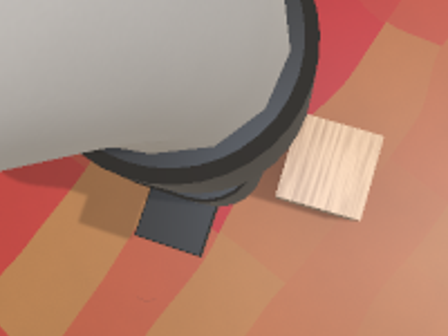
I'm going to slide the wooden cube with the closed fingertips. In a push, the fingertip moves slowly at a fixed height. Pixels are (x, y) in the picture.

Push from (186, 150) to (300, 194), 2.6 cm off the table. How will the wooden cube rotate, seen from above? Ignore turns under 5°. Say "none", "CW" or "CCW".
CCW
